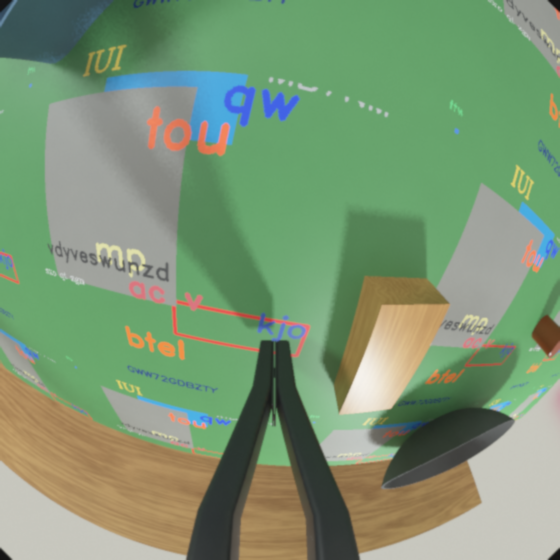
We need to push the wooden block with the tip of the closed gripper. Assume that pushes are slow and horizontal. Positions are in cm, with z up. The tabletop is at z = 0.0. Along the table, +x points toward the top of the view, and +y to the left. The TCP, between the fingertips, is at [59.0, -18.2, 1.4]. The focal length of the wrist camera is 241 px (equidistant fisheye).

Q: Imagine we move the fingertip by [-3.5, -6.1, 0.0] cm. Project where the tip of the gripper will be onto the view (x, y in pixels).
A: [369, 385]

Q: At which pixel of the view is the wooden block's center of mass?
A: [382, 355]

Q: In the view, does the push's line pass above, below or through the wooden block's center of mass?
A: Below it

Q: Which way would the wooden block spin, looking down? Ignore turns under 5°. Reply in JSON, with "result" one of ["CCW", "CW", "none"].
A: {"result": "CCW"}

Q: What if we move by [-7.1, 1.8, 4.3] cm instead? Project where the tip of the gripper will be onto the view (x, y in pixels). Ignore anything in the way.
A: [248, 470]

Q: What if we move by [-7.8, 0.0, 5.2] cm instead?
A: [276, 486]

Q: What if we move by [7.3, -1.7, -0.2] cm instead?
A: [318, 210]

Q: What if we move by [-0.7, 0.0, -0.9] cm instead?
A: [275, 351]

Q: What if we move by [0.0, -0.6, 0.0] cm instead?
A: [286, 353]
